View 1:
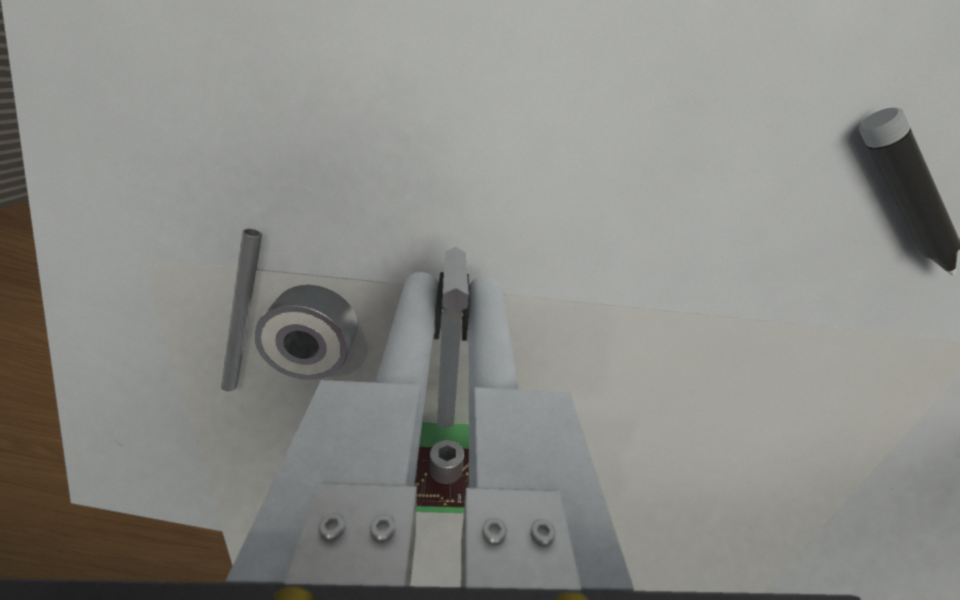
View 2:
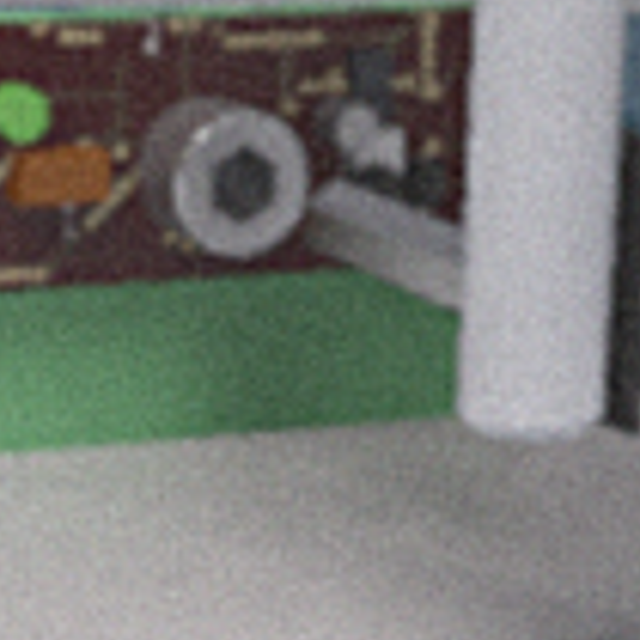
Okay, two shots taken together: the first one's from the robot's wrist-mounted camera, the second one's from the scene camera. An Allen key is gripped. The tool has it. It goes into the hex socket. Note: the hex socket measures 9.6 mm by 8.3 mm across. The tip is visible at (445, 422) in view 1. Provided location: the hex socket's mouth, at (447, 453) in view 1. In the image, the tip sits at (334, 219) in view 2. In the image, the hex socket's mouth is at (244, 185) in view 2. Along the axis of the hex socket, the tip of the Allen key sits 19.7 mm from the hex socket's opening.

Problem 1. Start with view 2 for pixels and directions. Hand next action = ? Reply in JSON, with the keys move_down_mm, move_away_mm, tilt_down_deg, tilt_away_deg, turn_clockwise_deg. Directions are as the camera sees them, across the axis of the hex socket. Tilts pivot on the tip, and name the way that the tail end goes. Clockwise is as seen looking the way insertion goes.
{"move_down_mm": 0.4, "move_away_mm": -1.7, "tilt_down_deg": 0, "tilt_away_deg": 0, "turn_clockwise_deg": 2}
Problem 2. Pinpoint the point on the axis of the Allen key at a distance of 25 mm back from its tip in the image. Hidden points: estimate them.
(441, 263)
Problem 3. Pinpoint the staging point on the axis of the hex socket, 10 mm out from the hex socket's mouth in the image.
(282, 201)
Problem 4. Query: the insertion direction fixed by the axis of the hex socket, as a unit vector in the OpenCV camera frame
[-0.42, -0.26, 0.87]
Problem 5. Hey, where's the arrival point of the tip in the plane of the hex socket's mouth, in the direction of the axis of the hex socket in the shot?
(257, 187)
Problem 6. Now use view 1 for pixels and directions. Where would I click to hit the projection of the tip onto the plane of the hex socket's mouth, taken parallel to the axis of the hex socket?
(443, 452)
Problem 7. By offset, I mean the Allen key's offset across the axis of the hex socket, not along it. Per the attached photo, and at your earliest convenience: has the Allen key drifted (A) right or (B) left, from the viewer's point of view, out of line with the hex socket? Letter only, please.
B
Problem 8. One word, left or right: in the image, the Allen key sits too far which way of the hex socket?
left
